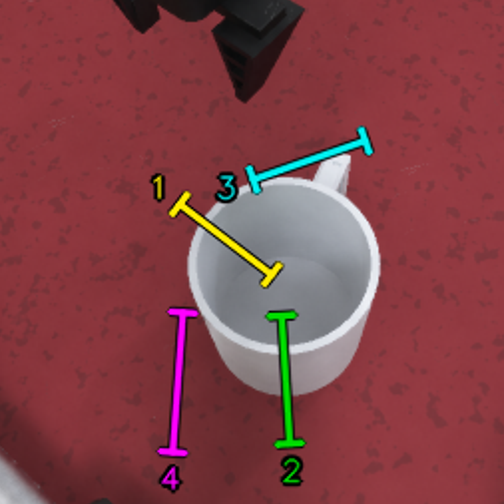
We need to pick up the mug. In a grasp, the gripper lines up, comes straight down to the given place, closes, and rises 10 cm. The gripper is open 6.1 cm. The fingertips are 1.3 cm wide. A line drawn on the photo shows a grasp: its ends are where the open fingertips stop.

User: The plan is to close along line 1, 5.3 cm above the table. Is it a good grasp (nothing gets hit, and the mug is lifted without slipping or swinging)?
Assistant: Yes.
